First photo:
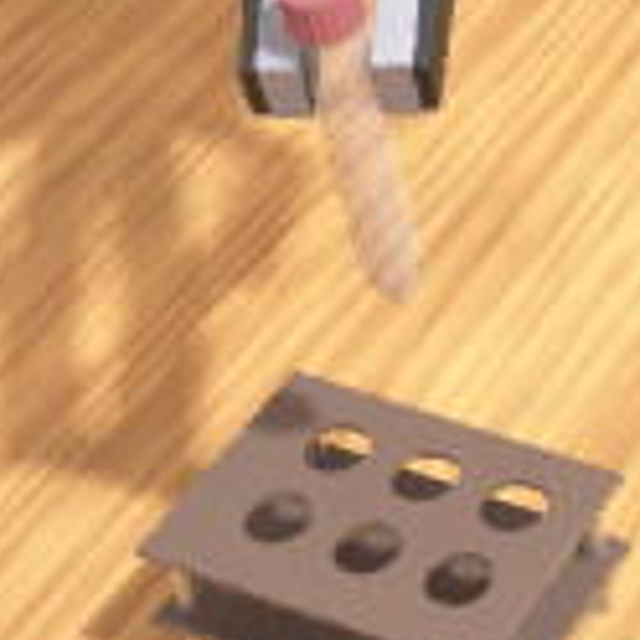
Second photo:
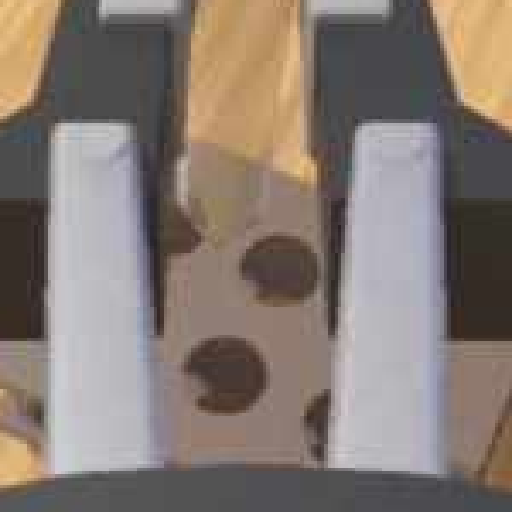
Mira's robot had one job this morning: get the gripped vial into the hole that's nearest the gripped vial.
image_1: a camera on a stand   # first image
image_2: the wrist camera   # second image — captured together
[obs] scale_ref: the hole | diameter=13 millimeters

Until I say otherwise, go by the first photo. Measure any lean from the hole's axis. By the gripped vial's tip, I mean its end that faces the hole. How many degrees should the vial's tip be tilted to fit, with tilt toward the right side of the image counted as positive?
-4°
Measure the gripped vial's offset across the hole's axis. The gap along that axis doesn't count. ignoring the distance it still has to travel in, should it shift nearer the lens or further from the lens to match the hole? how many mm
nearer the lens, 1.6 mm
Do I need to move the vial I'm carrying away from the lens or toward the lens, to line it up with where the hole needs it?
I need to move it toward the lens.
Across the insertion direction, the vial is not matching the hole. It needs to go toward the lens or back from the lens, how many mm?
Toward the lens, 1.6 mm.
